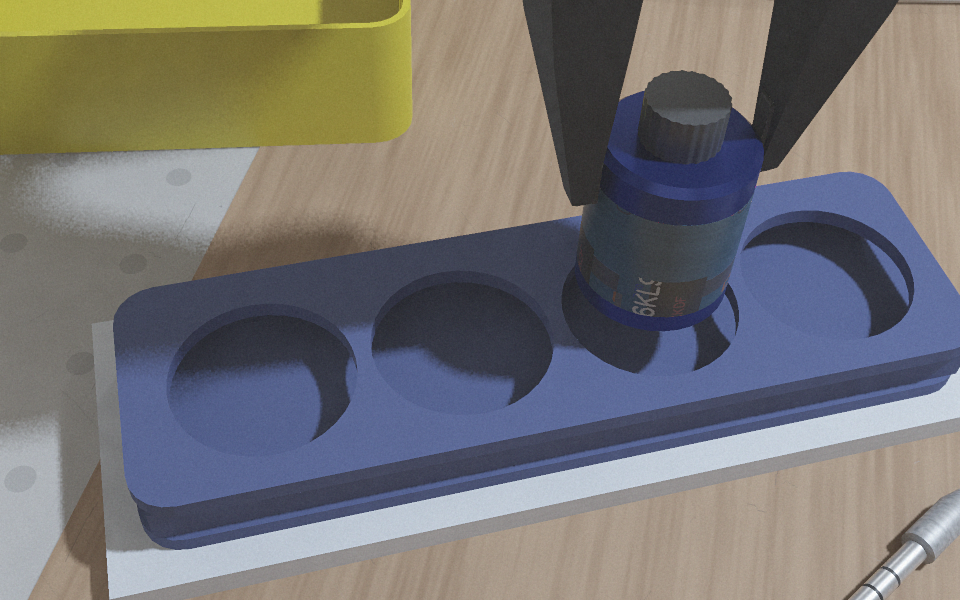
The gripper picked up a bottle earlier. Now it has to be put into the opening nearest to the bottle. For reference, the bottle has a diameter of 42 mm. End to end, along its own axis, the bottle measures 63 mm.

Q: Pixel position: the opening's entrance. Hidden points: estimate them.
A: [650, 304]
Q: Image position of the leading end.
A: [649, 278]
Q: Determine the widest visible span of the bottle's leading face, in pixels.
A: 137
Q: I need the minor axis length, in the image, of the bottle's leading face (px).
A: 97
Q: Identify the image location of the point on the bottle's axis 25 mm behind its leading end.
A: [663, 213]
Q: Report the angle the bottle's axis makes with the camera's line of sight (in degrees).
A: 44
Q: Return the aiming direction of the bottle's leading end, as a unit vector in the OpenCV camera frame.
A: [-0.04, 0.67, 0.74]
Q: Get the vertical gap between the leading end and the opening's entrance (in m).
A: 0.007
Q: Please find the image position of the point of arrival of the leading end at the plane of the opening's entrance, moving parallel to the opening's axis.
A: [645, 295]
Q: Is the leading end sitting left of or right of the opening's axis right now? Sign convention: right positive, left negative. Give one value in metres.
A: -0.002
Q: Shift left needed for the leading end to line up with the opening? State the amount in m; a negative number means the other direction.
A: -0.002
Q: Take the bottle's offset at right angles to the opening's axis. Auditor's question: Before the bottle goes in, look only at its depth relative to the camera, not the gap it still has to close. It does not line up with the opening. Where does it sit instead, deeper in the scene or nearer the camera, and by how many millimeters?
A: Deeper in the scene, 3 mm
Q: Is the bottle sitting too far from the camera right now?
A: Yes
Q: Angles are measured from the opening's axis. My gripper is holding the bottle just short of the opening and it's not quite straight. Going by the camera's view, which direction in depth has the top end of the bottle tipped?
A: Away from the camera
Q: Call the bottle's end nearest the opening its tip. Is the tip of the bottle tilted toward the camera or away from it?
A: toward
